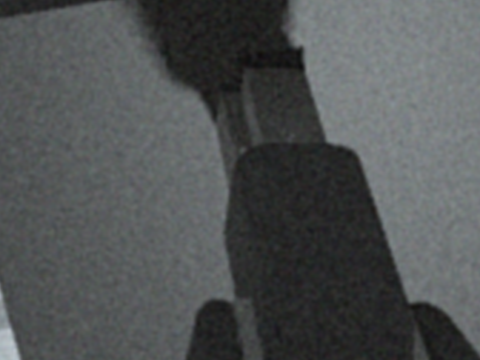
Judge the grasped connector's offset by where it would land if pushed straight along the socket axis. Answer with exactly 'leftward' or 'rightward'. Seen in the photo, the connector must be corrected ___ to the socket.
rightward

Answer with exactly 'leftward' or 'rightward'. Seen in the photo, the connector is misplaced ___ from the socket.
leftward

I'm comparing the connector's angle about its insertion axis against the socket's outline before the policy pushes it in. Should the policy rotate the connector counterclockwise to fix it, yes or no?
Yes.

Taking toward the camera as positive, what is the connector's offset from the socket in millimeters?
-1.6 mm
